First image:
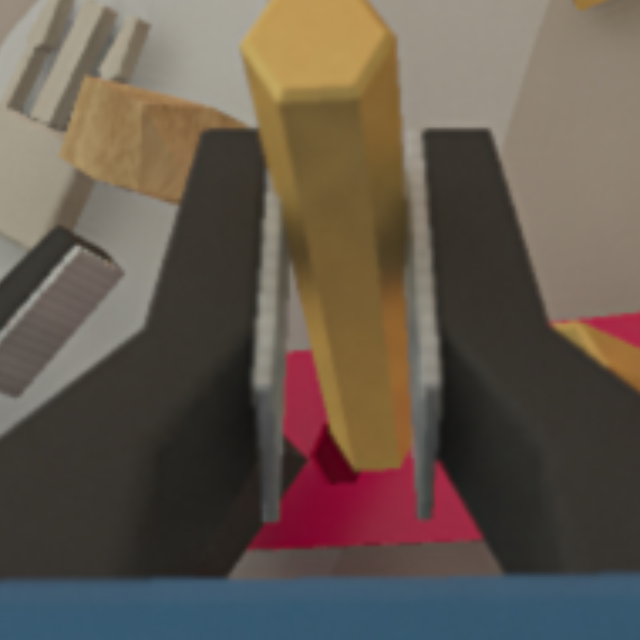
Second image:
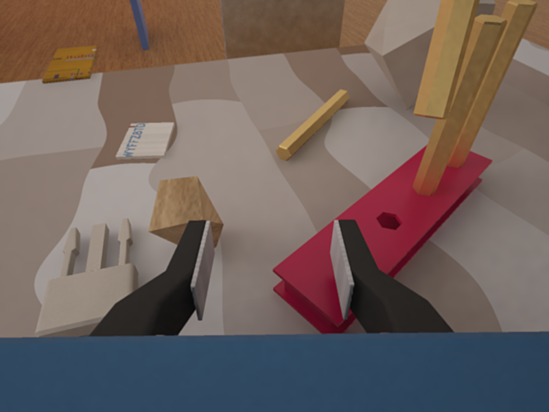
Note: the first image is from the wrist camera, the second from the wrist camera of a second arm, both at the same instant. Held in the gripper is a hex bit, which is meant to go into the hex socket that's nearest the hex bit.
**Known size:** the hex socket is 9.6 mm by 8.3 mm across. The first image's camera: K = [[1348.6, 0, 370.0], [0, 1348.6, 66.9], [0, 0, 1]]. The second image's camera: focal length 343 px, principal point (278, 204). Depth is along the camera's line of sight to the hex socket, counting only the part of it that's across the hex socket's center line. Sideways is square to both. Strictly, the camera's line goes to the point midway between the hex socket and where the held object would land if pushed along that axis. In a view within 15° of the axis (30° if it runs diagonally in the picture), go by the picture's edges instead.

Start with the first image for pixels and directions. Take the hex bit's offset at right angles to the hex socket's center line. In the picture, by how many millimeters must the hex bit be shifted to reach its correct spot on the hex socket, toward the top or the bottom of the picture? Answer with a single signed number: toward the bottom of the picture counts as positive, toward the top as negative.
-1.8 mm
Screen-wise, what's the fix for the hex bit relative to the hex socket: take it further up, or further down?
Take it further up on the screen.
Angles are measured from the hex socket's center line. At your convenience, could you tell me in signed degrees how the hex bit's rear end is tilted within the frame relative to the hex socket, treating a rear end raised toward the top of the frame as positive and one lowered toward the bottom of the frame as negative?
+17.0°
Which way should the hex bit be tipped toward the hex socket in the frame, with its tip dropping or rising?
rising
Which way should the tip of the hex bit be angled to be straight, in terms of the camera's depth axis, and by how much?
Toward the camera, 20.0°
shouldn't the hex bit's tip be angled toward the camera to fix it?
yes
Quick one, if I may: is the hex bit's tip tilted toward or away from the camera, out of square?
Away
